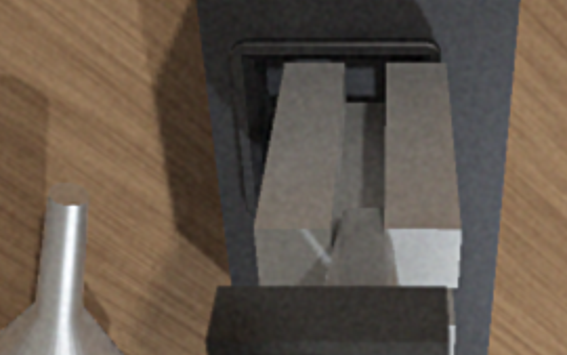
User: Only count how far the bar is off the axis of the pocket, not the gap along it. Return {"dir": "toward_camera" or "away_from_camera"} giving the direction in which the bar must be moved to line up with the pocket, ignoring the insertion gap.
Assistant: {"dir": "away_from_camera"}
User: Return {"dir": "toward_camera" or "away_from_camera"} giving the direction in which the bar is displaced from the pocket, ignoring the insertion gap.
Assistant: {"dir": "toward_camera"}
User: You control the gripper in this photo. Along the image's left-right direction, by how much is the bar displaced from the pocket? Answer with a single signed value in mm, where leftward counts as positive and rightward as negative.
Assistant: -6 mm
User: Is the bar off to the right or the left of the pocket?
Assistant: It's off to the right.
